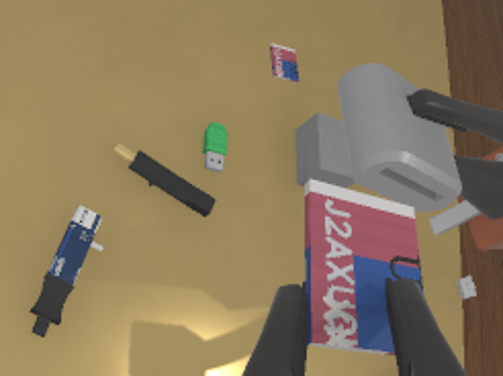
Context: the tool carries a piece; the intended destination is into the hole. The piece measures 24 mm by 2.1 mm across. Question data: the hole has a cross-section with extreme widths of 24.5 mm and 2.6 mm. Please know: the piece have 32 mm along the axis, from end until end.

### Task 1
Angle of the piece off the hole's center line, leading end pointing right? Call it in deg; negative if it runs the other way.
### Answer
5

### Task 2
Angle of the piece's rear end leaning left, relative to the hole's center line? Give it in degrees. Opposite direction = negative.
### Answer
5

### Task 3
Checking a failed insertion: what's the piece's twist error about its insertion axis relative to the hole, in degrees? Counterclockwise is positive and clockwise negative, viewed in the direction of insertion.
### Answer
17°

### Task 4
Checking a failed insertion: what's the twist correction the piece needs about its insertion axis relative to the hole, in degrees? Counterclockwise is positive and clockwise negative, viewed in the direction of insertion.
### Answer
-17°

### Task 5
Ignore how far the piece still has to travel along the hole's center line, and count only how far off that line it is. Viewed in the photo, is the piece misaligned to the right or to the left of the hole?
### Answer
Left
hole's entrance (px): [413, 185]
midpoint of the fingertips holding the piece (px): [347, 294]

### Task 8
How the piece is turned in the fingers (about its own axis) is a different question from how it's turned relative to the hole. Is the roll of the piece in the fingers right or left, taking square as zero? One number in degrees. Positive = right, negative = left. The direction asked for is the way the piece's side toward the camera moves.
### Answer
31
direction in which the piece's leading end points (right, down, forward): [-0.04, -0.81, 0.58]

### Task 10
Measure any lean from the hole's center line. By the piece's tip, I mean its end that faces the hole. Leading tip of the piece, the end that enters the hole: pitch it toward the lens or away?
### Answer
Toward the lens
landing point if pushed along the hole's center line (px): [350, 135]
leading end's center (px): [361, 195]
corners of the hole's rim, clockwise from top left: [378, 172], [386, 167], [444, 197], [437, 201]
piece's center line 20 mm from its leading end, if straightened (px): [377, 288]
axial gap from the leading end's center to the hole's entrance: 15.0 mm

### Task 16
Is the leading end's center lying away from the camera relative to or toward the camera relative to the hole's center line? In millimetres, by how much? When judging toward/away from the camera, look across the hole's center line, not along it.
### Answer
26.2 mm toward
